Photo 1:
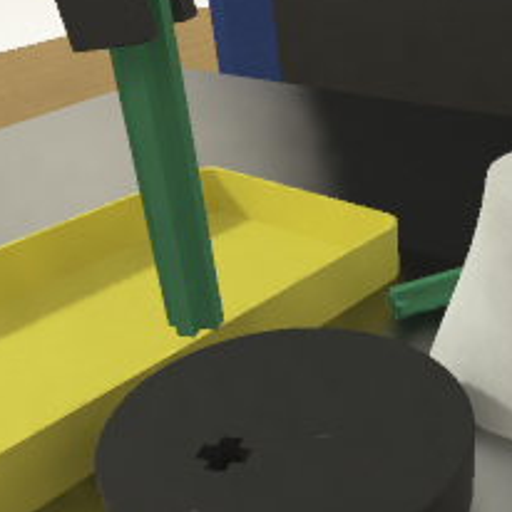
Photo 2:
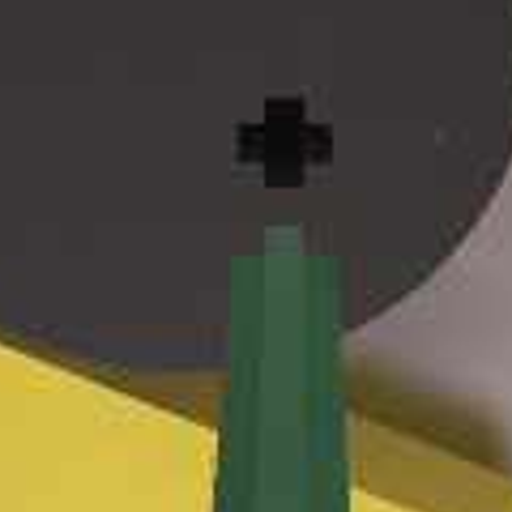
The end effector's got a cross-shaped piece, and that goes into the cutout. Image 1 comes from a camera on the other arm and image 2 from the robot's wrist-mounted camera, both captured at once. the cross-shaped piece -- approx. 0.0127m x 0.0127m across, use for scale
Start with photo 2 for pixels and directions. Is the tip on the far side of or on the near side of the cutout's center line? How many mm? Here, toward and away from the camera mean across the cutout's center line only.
0 mm
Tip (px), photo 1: (197, 325)
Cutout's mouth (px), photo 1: (223, 453)
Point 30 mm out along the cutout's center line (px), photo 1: (205, 362)
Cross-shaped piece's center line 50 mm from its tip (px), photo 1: (157, 123)
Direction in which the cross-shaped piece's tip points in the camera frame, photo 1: [0.02, 0.83, 0.56]
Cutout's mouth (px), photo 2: (284, 143)
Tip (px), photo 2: (284, 269)
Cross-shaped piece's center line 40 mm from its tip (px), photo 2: (282, 447)
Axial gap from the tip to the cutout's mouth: 41 mm
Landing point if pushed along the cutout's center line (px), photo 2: (284, 145)
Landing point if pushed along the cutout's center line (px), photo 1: (222, 453)

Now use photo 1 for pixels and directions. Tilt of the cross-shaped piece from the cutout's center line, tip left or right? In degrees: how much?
Left, 0.3°
